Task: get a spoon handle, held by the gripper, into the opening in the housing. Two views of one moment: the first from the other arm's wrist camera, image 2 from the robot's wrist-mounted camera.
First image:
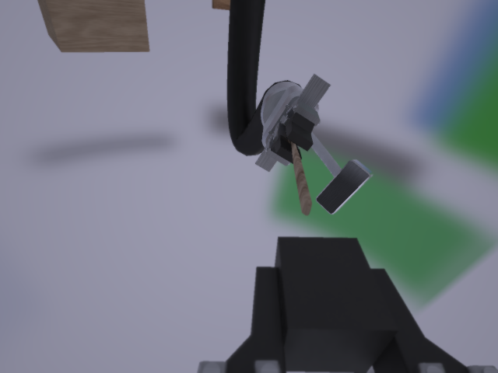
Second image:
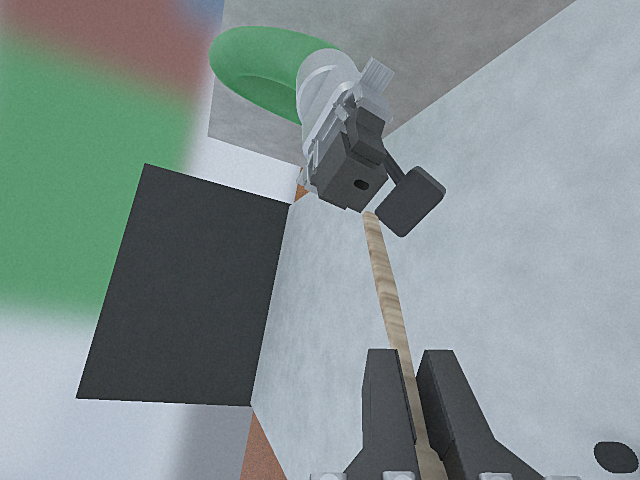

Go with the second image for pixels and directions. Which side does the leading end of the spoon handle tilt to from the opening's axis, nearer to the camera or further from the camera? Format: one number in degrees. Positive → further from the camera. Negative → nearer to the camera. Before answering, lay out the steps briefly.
Leading end at (369, 213)
50 mm back along its center line: (382, 271)
If it were straight, that would be at (388, 280)
The difference has a component of 10.2 px nearer to the camera
At about 1.43 px/mm, that's 10.2 / 1.43 = 7.1 mm
Its tail end leans asin(7.1 / 50) = 8° that way, so its leading end points further from the camera
So: 8
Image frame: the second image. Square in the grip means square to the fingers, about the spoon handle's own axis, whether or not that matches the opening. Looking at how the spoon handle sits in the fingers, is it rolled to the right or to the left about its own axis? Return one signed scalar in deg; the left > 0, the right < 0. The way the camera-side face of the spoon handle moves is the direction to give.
-21
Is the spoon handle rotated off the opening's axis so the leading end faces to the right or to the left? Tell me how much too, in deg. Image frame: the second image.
right, 2°
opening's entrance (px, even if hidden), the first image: (320, 256)
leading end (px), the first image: (307, 211)
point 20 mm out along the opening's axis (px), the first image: (311, 224)
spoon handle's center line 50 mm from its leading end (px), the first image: (299, 171)
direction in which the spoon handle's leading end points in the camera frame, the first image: [-0.08, 0.47, -0.88]
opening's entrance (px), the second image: (361, 184)
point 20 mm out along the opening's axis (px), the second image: (366, 203)
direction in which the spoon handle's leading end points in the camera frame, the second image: [0.01, -0.57, 0.82]
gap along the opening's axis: 30.0 mm
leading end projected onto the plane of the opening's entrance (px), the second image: (361, 184)
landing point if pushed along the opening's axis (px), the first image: (319, 257)
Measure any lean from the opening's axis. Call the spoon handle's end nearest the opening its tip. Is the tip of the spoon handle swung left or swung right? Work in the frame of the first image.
It's swung left.
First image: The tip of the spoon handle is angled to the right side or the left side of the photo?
It is angled to the left side.
